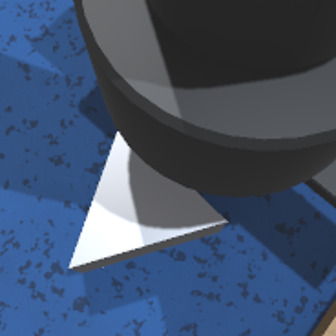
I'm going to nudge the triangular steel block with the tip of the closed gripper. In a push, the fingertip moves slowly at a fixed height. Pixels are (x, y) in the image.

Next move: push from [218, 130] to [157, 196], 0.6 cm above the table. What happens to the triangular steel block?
It slides along with almost no turn.
